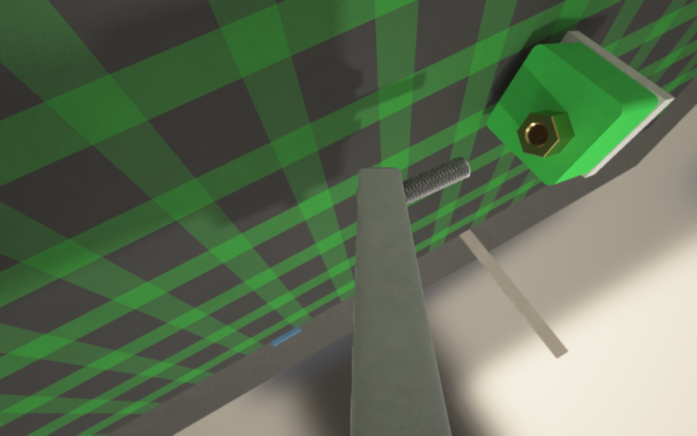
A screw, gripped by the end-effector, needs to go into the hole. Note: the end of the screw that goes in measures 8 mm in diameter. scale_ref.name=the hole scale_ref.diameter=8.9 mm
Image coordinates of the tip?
(463, 166)
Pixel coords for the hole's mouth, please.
(536, 135)
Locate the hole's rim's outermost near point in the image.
(546, 132)
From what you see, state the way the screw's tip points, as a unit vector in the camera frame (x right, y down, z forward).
[0.89, -0.39, 0.24]
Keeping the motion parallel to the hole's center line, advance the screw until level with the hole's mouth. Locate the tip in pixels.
(550, 143)
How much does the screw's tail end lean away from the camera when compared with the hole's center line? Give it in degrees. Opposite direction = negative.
13
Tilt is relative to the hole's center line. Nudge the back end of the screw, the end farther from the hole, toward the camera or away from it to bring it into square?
Toward the camera
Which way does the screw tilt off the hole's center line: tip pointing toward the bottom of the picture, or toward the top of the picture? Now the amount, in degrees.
Up, 8°
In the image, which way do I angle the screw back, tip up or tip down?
Tip down
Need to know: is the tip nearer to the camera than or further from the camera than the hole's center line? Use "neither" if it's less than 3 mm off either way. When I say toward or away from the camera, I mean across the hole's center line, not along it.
Nearer
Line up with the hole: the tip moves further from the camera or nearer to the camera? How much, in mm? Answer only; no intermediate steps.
Further, 5 mm
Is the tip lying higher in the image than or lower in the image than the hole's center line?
Lower
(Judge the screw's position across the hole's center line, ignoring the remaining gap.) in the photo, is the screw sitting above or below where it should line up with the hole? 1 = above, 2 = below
2
